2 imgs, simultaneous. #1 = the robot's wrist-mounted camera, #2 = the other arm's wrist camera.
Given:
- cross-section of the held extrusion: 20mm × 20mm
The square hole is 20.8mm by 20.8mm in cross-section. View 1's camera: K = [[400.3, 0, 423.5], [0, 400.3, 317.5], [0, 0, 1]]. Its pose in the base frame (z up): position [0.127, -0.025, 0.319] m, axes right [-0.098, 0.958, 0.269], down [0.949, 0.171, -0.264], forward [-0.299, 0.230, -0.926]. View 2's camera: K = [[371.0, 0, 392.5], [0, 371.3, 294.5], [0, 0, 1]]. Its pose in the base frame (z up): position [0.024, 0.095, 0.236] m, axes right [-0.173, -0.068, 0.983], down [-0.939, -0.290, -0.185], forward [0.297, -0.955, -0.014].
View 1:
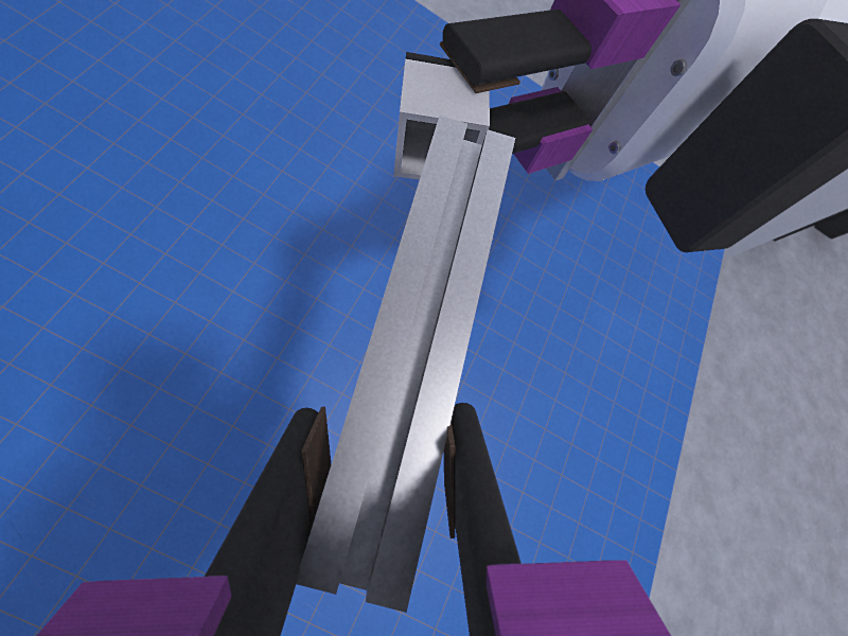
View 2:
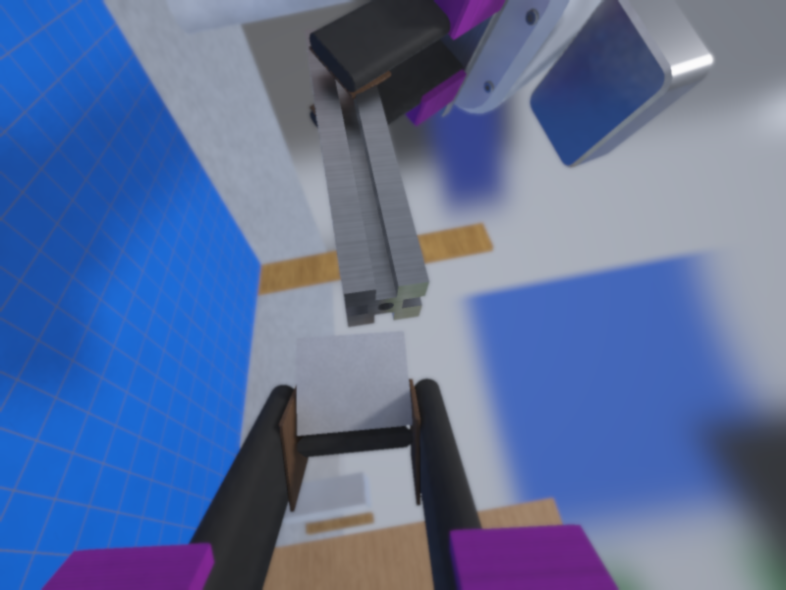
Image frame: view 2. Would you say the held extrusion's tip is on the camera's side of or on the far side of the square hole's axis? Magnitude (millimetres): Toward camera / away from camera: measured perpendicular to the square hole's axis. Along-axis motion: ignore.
Camera's side, 7 mm
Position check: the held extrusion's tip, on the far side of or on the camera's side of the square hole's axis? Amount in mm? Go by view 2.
Camera's side, 7 mm
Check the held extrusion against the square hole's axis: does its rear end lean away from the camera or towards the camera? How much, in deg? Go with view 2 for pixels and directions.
Away, 10 deg
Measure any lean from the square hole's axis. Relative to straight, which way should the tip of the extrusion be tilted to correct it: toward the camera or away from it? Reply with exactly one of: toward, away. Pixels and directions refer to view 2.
away
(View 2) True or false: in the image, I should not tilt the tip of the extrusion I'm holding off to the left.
False
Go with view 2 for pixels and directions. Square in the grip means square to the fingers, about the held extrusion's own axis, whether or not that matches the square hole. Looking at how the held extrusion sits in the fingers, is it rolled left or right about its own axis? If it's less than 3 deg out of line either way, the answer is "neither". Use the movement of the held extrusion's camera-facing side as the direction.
Left
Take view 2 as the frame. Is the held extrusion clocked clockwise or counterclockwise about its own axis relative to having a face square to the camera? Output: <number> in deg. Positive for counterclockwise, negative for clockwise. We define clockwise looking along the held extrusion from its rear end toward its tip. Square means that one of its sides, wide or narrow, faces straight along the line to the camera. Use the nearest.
7
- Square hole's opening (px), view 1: [437, 153]
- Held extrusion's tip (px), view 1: [468, 153]
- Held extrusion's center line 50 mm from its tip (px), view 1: [423, 320]
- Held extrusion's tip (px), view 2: [385, 306]
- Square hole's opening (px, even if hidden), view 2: [352, 342]
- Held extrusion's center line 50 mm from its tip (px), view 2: [356, 163]
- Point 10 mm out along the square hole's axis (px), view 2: [350, 306]
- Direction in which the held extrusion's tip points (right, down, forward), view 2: [0.19, 0.88, -0.44]
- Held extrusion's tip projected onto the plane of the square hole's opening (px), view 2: [387, 335]
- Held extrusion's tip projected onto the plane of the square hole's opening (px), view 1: [469, 133]
